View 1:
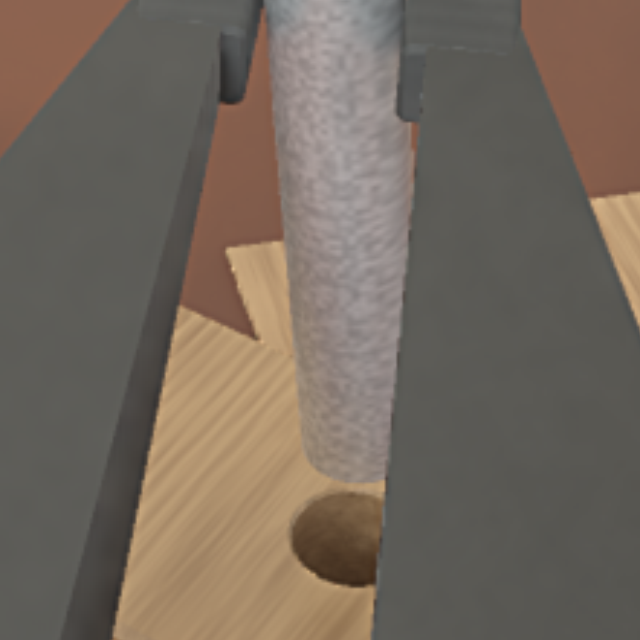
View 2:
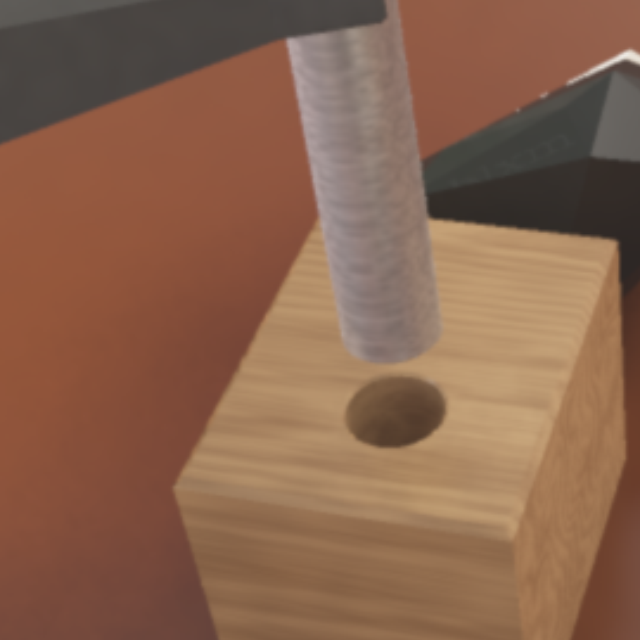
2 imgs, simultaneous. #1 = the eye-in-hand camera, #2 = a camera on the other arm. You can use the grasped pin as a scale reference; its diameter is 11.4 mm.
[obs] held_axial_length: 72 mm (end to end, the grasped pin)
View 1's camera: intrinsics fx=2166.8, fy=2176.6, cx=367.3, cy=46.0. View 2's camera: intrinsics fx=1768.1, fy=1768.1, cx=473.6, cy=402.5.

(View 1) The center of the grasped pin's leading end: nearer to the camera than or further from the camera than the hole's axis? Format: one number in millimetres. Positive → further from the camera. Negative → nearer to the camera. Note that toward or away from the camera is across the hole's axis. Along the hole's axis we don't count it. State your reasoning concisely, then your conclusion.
View 1: tip at [362, 443], hole at [354, 535]
View 2: tip at [393, 336], hole at [394, 409]
Let g be the gap along the axis, d the offset away from view 1's camera, and s the offset to the right in view 1
s ≈ 0.0 mm
In view 1 it looks 8.4 mm out along the axis: 0.68 g + 0.74 d = 8.4
In view 2 it looks 1.2 mm across the axis (right is positive): 1.0 d + 0.04 s = 1.2
Solving: g = 11.0 mm, d = 1.2 mm
Answer: +1.2
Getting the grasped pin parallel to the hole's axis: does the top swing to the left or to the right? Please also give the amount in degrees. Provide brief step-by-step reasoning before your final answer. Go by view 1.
Tip at [362, 443]
30 mm back along its center line: [346, 188]
If it were straight, that would be at [386, 190]
The difference has a component of 39.5 px to the left
At about 11.72 px/mm, that's 39.5 / 11.72 = 3.4 mm
Its top leans asin(3.4 / 30) = 7° that way, so its tip points to the right
Answer: 7° right
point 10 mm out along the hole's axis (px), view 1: [361, 461]
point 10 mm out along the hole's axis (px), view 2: [384, 346]
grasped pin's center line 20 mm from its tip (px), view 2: [368, 183]
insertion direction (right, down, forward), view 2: [0.09, 0.71, 0.70]
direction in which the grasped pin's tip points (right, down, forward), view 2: [0.10, 0.78, 0.61]
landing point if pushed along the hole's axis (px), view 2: [404, 407]
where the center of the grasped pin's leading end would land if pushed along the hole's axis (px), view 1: [354, 526]
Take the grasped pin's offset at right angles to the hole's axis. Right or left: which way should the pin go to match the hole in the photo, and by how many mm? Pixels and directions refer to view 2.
Left, 1.2 mm
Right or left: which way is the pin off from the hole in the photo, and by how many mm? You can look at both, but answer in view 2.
Right, 1.2 mm
